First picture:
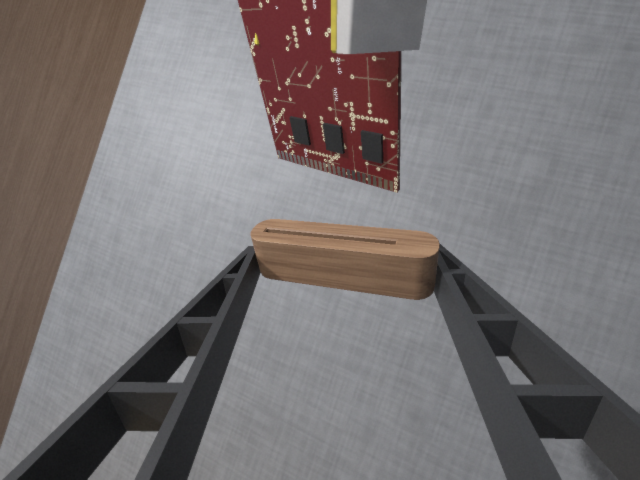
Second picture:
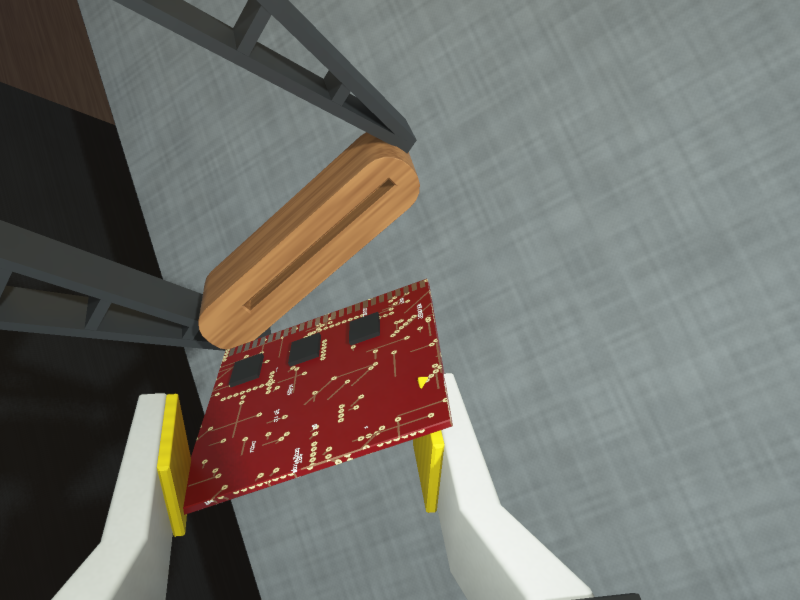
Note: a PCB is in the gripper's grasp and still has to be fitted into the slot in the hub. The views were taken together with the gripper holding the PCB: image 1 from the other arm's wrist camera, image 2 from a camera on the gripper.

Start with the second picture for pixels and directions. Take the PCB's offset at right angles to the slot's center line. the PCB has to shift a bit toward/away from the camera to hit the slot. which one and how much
toward, 5.6 mm

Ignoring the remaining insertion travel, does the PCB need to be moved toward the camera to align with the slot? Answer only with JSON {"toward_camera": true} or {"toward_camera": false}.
{"toward_camera": true}

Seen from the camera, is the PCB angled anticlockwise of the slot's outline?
No

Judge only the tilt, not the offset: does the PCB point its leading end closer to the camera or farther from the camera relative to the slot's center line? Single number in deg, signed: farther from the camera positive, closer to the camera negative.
6

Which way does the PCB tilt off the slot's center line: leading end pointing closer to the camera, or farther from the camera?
Farther

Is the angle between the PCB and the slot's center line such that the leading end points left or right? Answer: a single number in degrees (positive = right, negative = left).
5

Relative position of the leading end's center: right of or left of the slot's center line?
Right

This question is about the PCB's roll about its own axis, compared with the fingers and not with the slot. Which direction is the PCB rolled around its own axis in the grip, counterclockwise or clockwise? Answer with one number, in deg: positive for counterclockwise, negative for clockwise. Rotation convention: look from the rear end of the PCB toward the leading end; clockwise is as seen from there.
21
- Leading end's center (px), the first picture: (332, 172)
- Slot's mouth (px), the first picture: (326, 235)
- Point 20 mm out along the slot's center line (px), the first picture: (321, 188)
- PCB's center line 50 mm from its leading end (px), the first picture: (308, 5)
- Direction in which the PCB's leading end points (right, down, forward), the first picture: [0.15, 0.72, 0.67]
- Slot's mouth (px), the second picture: (316, 248)
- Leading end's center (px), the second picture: (325, 317)
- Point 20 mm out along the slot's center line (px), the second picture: (320, 288)
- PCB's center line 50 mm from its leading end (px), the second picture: (312, 449)
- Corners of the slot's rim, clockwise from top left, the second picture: (243, 306), (388, 179), (395, 185), (250, 311)
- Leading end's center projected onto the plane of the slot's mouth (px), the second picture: (321, 266)
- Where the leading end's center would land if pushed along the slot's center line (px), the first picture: (337, 229)

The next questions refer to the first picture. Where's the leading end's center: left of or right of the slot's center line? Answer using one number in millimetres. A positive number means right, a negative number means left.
4.4

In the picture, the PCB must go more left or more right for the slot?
More left

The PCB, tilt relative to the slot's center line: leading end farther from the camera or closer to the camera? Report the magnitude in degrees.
Farther, 7 deg
